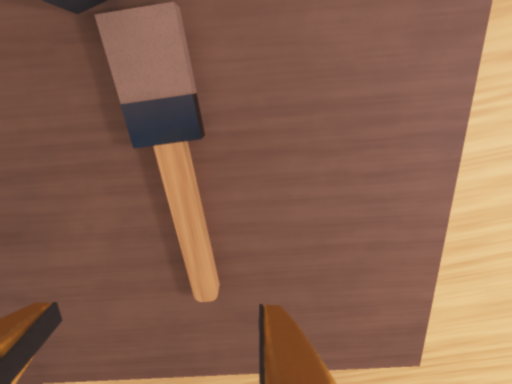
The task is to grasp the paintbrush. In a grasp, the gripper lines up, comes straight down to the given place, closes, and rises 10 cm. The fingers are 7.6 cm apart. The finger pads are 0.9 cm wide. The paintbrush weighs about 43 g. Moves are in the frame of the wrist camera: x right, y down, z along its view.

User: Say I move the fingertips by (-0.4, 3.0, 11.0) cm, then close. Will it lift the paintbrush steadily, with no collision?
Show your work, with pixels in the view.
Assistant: Open fingertips: (153, 289) and (252, 290)
Their height above the table: 0.6 cm
Way in: clear.
The fingers overlap it by 0.6 cm from their tips.
Width at the pads: 1.8 cm
Once gripped, the pads press on it head-on.
Weight: about 43 g
Center of mass: (172, 152), 10.9 cm horizontally from the middle of where it's gripped
The pads can hold that.
Answer: Yes
